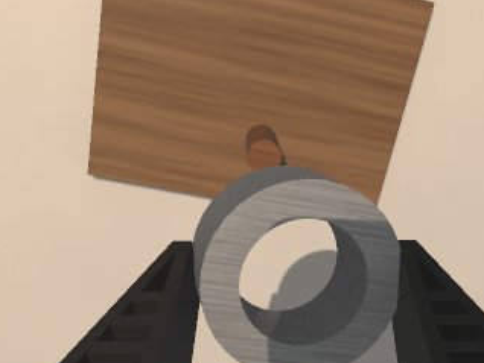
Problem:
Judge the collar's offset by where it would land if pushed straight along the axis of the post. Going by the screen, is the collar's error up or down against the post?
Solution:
The error is up on the screen.

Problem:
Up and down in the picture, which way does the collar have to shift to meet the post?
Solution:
Down

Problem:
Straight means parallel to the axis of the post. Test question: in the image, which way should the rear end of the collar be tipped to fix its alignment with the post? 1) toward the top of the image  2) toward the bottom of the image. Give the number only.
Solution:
2

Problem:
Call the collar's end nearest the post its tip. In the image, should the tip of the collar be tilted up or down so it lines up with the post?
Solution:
up

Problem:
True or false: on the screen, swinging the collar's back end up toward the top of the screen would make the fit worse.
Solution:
True

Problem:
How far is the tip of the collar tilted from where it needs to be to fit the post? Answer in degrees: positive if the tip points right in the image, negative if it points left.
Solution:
-8°

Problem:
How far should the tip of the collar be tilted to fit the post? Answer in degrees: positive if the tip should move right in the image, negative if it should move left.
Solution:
+8°
